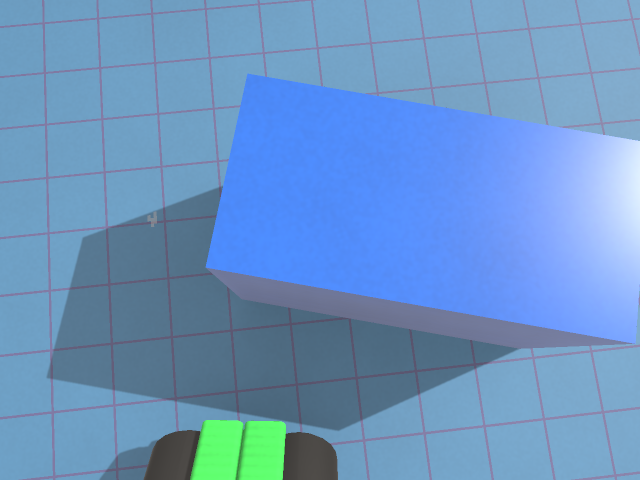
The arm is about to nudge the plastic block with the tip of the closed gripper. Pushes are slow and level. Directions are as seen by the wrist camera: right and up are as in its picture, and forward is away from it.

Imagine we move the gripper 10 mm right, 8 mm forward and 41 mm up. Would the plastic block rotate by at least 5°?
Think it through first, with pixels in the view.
The push goes from (246, 460) to (307, 218).
In the view, it goes mostly up.
The center of mass is at (407, 235). Projected to the push's height, it's at (395, 250).
The push's line passes left of the center of mass.
Pushing up, left of the center of mass, turns it clockwise.
Answer: Yes.
